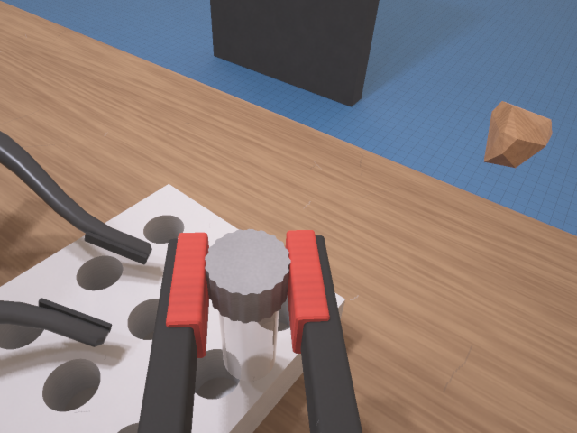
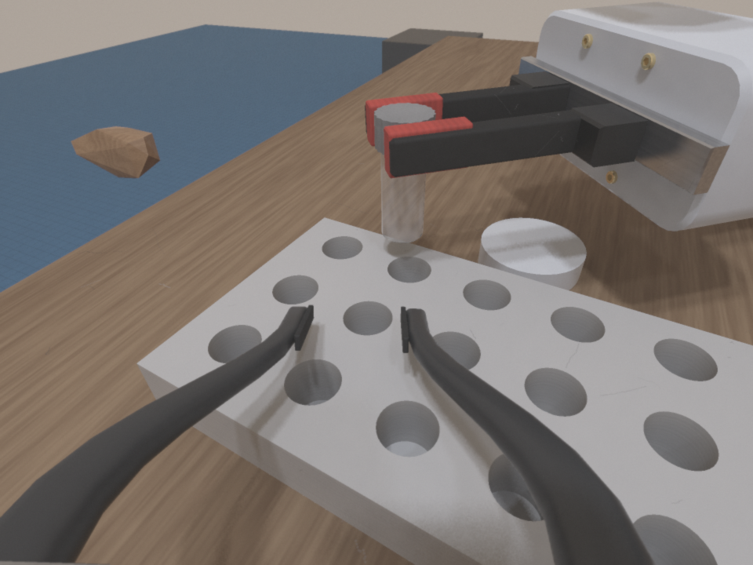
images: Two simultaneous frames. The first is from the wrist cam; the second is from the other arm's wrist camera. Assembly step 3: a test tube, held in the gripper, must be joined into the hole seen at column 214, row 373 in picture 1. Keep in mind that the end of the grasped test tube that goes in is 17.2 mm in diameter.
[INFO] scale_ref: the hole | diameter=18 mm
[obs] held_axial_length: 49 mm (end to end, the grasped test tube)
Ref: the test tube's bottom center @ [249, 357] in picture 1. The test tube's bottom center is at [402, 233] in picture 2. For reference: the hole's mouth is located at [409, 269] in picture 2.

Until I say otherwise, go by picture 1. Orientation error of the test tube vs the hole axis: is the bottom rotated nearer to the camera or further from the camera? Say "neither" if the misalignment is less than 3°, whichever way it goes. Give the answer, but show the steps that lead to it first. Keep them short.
Bottom at [249, 357]
30 mm back along its center line: [248, 304]
If it were straight, that would be at [248, 304]
The difference has a component of 0.0 px further from the camera
At about 2.99 px/mm, that's 0.0 / 2.99 = 0.0 mm
Its tail end leans asin(0.0 / 30) = 0° that way
Final answer: neither
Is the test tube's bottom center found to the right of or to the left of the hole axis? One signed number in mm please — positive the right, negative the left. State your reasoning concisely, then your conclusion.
Bottom at [249, 357], hole at [214, 373]
Gap along the axis ≈ 10.1 mm
Pushed straight in, it lands at [250, 371]
Its miss has a component of 35.2 px to the right
Scale that way ≈ 2.95 px/mm
Offset = 35.2 / 2.95 = 11.9 mm
Final answer: 11.9
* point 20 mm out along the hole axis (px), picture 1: [210, 342]
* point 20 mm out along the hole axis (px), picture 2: [410, 227]
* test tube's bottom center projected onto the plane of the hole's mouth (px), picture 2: [401, 252]
